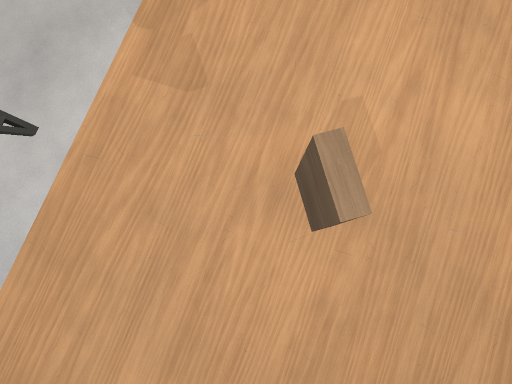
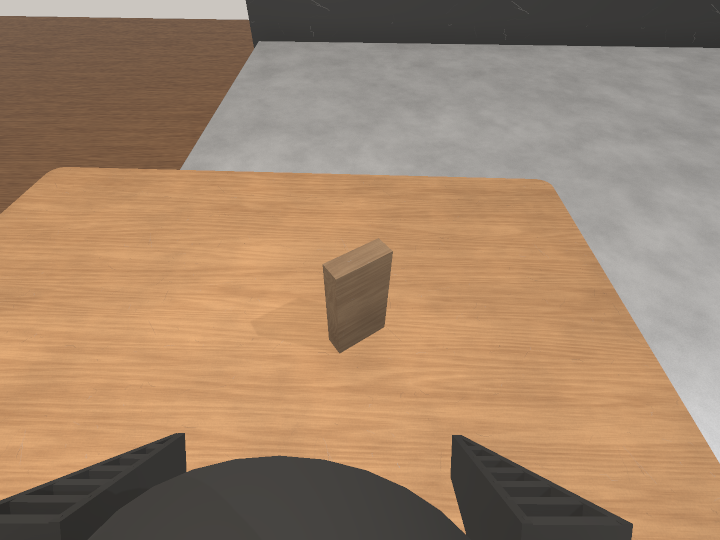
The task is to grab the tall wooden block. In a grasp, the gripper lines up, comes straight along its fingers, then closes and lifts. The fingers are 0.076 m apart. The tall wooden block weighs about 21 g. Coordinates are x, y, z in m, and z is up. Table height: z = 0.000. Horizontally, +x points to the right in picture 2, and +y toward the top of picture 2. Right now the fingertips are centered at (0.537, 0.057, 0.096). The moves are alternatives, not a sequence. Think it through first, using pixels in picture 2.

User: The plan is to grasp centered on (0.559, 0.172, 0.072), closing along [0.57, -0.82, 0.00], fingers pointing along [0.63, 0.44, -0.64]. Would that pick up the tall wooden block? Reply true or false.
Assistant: Open fingertips: (339, 209) and (422, 287)
Their height above the table: 0.072 m
Way in: clear.
The fingers overlap it by 0.008 m from their tips.
Width at the pads: 0.012 m
Once gripped, the pads press on it head-on.
Weight: about 21 g
Center of mass: (357, 299)
The pads can hold that.
Answer: true

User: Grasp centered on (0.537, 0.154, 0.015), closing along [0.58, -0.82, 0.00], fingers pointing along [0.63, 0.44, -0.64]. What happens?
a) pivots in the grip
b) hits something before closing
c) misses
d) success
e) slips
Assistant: Open fingertips: (309, 292) and (375, 376)
Their height above the table: 0.015 m
Way in: clear.
The fingers overlap it by 0.011 m from their tips.
Width at the pads: 0.012 m
Once gripped, the pads press on it head-on.
Weight: about 21 g
Center of mass: (357, 299)
The pads can hold that.
Answer: d

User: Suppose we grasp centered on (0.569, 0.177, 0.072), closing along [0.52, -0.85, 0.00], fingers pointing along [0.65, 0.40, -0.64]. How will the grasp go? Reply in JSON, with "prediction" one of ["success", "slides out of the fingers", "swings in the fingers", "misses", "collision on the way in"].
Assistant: Open fingertips: (360, 203) and (438, 282)
Their height above the table: 0.072 m
Way in: clear.
The fingers overlap it by 0.007 m from their tips.
Width at the pads: 0.012 m
Once gripped, the pads press on it head-on.
Weight: about 21 g
Center of mass: (357, 299)
The pads can hold that.
Answer: {"prediction": "success"}

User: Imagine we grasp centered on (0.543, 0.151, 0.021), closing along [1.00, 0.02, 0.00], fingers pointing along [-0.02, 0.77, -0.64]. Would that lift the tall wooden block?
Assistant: Open fingertips: (286, 329) and (409, 328)
Their height above the table: 0.021 m
Way in: clear.
The fingers overlap it by 0.012 m from their tips.
They meet a corner or a slope.
That's too steep for friction to hold.
Answer: No.

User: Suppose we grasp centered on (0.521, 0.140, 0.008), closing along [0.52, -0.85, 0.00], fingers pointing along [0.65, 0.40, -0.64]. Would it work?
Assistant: Open fingertips: (287, 312) and (341, 406)
Their height above the table: 0.008 m
Way in: clear.
Between the pads: nothing. They close 0.016 m short of it.
Answer: No

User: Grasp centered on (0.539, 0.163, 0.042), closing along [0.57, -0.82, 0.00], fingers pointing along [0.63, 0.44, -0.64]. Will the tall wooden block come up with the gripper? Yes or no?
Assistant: Open fingertips: (309, 254) and (380, 336)
Their height above the table: 0.042 m
Way in: clear.
The fingers overlap it by 0.020 m from their tips.
Width at the pads: 0.015 m
Once gripped, the pads press on it head-on.
Weight: about 21 g
Center of mass: (357, 299)
The pads can hold that.
Answer: Yes
